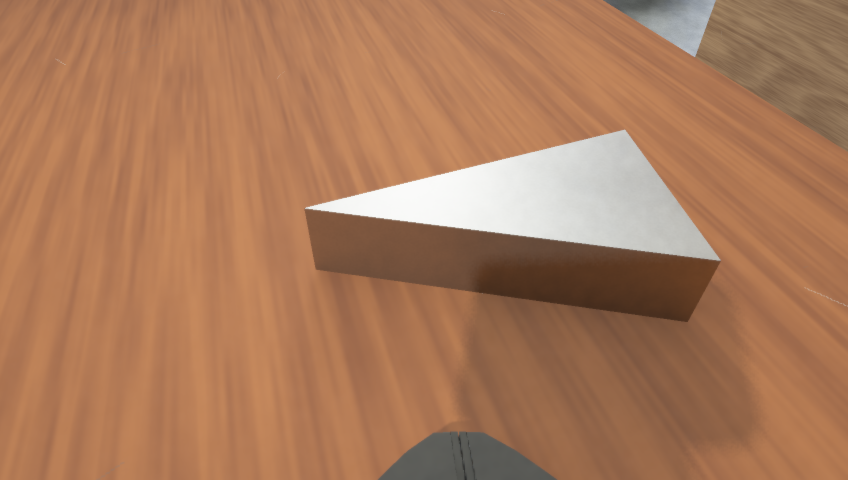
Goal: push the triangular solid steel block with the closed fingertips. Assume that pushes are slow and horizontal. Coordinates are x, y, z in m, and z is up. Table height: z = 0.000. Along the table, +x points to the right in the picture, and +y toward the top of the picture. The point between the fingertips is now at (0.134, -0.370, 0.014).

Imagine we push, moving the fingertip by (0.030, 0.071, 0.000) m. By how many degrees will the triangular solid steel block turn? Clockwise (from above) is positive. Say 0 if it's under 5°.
0
